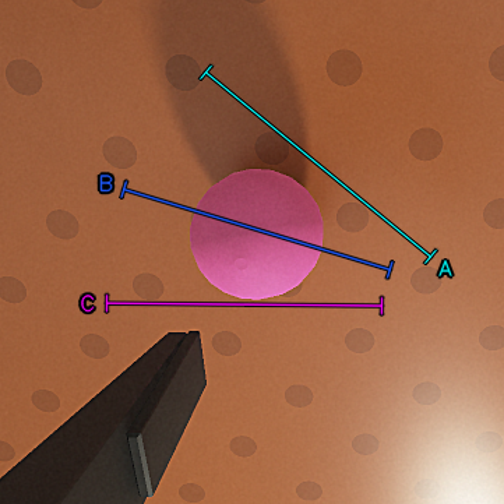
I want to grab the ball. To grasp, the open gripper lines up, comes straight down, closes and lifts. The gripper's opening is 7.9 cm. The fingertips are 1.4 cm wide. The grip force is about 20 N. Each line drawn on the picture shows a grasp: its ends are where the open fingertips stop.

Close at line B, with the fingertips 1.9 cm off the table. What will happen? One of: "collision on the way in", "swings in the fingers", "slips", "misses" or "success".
success
